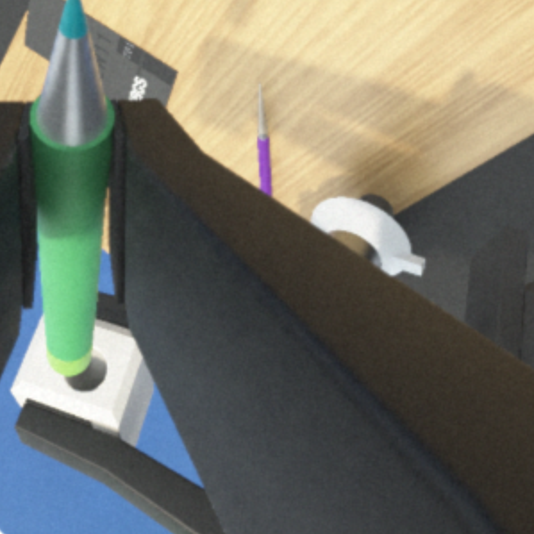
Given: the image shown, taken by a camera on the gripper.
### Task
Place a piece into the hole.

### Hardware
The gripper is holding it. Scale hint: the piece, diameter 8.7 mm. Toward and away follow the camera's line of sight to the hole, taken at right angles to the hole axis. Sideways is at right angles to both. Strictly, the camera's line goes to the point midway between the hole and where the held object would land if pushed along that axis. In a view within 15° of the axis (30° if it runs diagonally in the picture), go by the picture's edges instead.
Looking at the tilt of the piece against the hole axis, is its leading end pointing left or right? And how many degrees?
6 degrees left
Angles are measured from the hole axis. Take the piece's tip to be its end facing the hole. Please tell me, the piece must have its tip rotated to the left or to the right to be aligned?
To the right.
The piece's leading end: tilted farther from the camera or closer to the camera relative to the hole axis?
farther
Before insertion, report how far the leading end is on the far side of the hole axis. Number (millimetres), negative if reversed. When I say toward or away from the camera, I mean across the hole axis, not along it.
-2.0
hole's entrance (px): (85, 368)
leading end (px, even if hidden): (69, 354)
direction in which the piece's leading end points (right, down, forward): [-0.10, 0.57, 0.81]
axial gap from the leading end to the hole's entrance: 19.5 mm
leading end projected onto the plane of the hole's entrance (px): (79, 381)
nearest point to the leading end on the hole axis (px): (76, 340)
